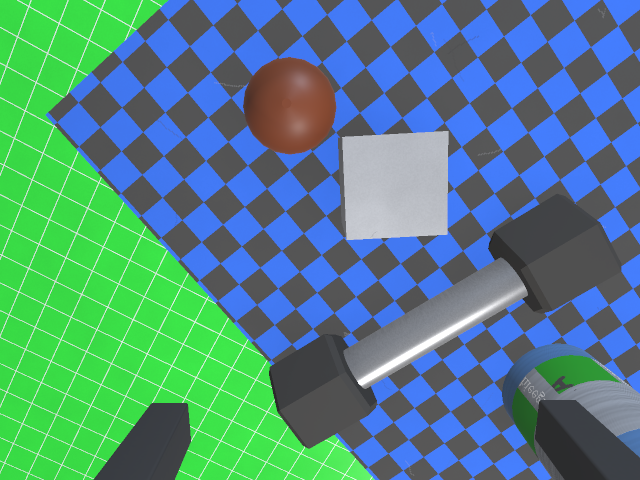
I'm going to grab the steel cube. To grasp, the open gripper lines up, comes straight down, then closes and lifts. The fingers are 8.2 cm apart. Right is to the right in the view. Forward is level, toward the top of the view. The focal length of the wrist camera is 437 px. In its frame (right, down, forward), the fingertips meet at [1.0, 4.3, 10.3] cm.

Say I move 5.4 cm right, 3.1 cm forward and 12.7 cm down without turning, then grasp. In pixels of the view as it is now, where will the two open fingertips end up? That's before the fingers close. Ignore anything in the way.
[366, 210] and [529, 209]

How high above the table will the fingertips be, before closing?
3.0 cm

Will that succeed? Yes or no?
No
